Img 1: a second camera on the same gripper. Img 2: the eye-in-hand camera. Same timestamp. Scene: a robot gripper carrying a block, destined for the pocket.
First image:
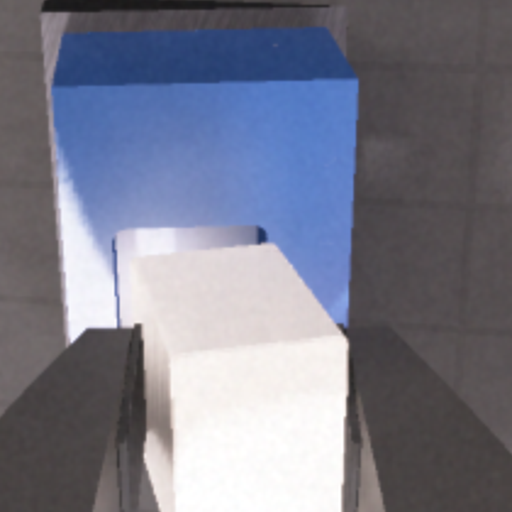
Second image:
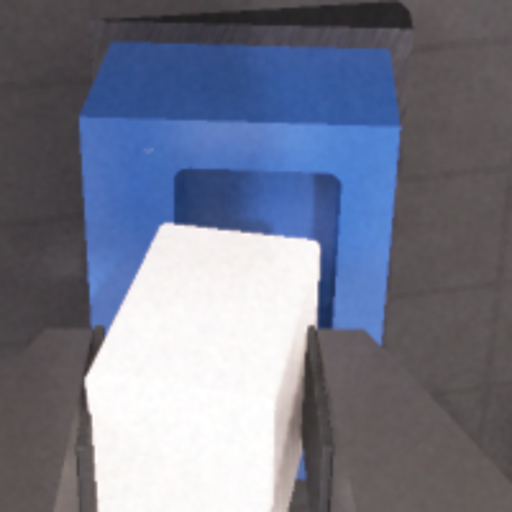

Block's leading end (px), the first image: [207, 346]
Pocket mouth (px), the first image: [192, 323]
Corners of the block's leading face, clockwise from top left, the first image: [129, 255], [277, 241], [277, 429], [139, 447]
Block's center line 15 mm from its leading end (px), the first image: [232, 400]
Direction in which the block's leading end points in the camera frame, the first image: [-0.23, -0.37, 0.90]
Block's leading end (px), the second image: [238, 324]
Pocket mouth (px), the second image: [255, 271]
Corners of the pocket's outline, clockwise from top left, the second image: [173, 167], [342, 173], [330, 367], [176, 360]
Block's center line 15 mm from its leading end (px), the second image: [211, 402]
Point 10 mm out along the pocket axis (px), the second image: [251, 313]
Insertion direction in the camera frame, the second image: [0.08, -0.51, 0.85]
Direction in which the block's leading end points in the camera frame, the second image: [0.23, -0.56, 0.80]
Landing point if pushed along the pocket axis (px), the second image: [243, 283]
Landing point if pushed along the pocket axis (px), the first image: [202, 311]

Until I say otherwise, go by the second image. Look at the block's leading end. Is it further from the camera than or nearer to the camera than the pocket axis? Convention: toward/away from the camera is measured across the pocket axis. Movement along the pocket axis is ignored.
Further

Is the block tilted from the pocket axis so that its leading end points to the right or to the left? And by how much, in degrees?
8° right

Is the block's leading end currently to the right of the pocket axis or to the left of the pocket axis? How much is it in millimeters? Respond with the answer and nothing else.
1 mm left

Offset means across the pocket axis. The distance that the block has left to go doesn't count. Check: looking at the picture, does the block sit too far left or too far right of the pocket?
Too far left

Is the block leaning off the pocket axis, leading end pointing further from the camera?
No

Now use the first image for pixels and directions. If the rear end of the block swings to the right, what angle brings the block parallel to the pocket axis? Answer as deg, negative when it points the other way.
-9

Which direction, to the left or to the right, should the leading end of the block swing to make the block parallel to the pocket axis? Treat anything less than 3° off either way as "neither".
Right

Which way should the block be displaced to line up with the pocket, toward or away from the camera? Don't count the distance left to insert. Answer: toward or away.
away

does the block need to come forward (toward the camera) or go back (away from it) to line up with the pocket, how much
back, 2 mm

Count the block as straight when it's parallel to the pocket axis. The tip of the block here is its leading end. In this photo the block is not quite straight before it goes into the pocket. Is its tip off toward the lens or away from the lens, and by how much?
Away from the lens, 3°
